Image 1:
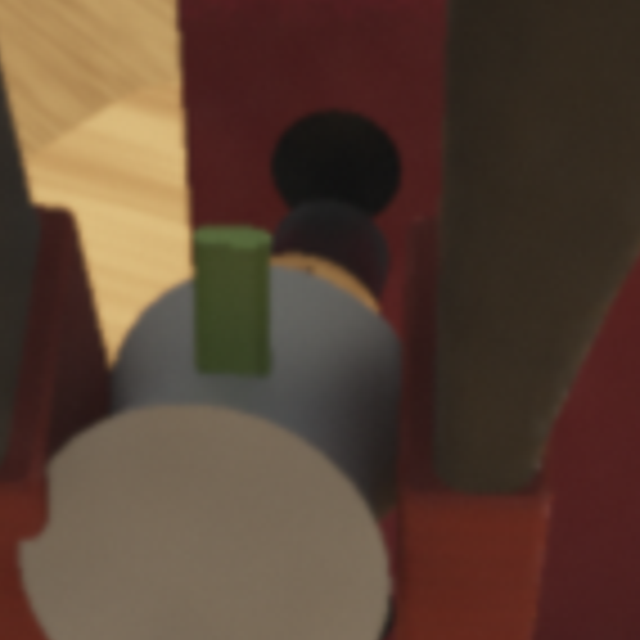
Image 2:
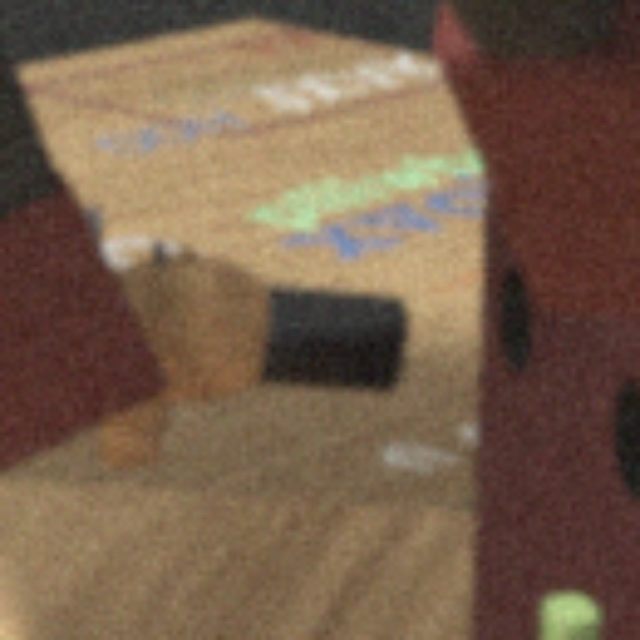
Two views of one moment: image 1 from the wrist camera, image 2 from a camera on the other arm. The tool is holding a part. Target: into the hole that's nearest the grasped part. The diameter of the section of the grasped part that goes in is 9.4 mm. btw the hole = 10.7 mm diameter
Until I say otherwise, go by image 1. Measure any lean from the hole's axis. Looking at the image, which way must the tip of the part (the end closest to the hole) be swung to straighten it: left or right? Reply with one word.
left
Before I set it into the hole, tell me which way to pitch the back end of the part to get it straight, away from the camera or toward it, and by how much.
Away from the camera by 8°
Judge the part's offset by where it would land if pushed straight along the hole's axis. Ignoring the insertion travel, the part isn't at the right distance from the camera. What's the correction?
Bring it closer to the camera.
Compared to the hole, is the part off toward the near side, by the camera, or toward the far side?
Toward the far side, 1.5 mm.
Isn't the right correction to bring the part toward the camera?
Yes
